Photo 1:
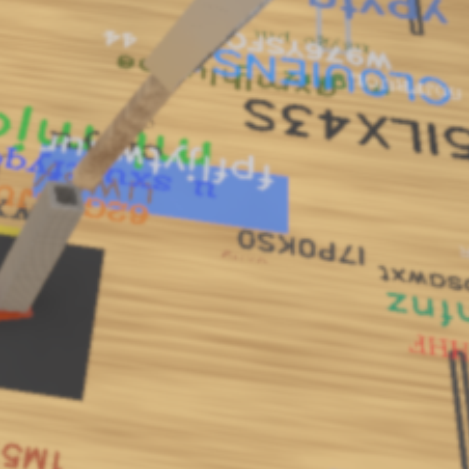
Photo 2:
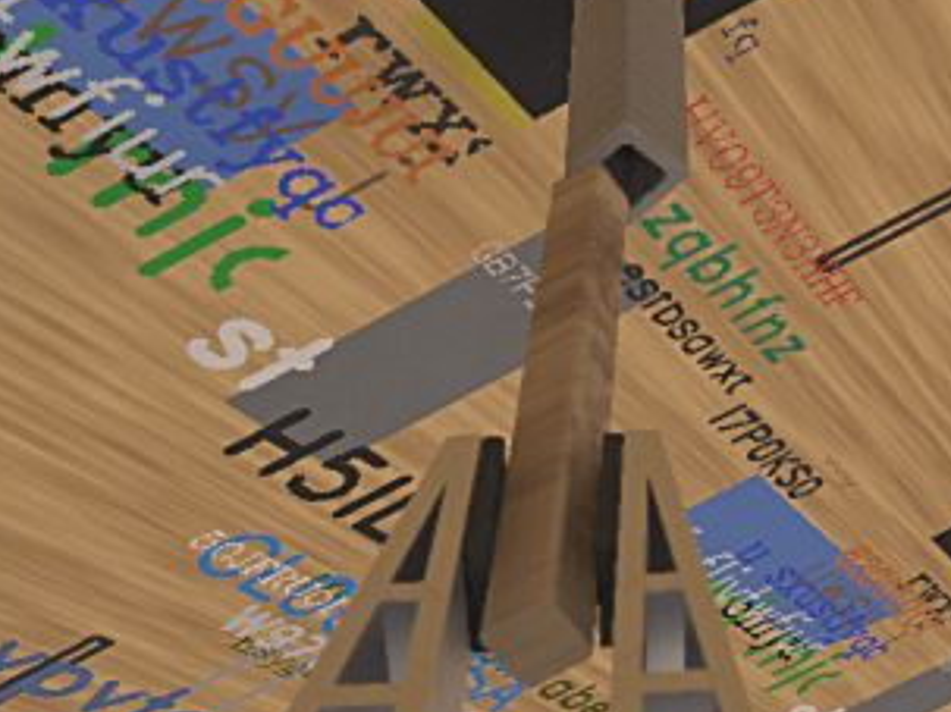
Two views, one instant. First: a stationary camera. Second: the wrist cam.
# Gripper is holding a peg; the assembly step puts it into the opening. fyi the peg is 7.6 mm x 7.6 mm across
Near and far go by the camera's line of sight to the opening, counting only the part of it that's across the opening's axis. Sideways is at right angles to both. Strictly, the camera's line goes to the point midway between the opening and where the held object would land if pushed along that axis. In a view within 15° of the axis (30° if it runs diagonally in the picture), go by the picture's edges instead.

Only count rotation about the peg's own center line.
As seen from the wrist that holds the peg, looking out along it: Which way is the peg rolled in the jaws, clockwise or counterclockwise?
Counterclockwise

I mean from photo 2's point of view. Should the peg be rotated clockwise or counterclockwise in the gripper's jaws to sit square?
Clockwise

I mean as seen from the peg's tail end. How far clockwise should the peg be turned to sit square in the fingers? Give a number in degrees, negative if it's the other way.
30

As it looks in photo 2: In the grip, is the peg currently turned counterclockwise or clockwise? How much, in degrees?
Counterclockwise, 30°
